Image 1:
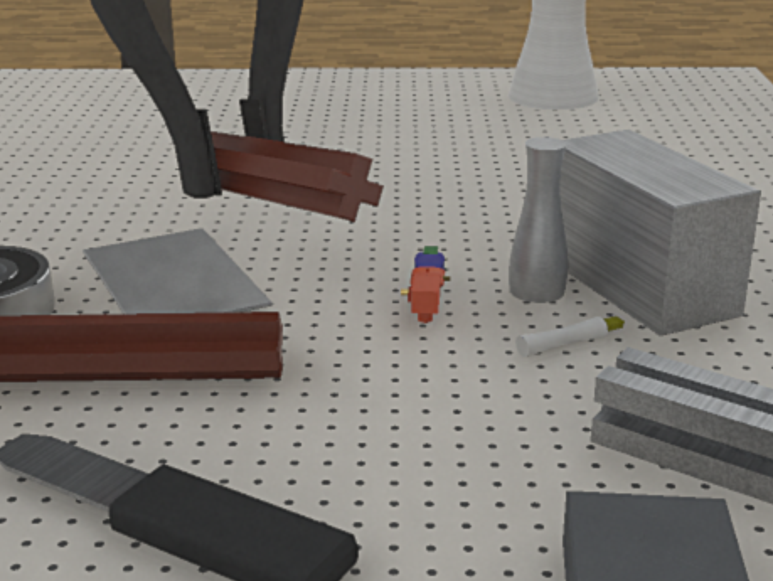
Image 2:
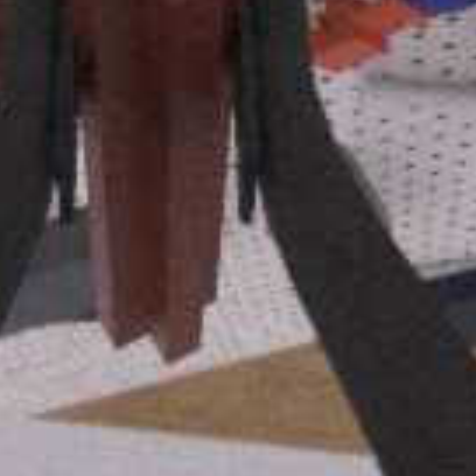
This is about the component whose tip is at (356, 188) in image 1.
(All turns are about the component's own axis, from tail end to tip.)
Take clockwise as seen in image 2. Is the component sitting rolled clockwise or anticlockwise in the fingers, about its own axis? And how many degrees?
Anticlockwise, 27°

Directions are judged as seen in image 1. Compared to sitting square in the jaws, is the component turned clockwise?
Yes

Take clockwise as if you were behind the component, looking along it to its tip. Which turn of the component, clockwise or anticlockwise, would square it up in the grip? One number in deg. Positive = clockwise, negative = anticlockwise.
27

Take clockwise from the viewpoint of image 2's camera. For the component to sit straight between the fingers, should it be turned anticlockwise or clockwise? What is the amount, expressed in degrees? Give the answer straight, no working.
Clockwise, 27°

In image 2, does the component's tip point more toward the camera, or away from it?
Away

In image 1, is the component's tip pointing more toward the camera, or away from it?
Toward
